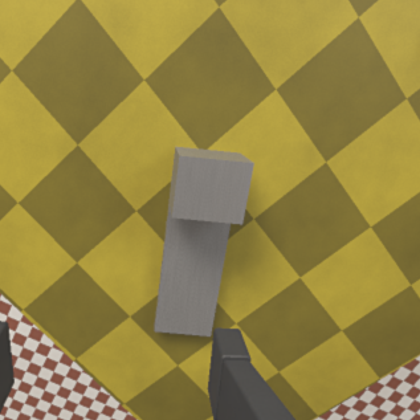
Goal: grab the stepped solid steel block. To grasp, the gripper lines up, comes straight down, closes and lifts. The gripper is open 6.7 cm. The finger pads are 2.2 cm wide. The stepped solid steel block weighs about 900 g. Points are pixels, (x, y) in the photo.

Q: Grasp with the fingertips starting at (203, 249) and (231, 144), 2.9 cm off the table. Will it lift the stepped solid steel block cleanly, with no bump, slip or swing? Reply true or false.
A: true
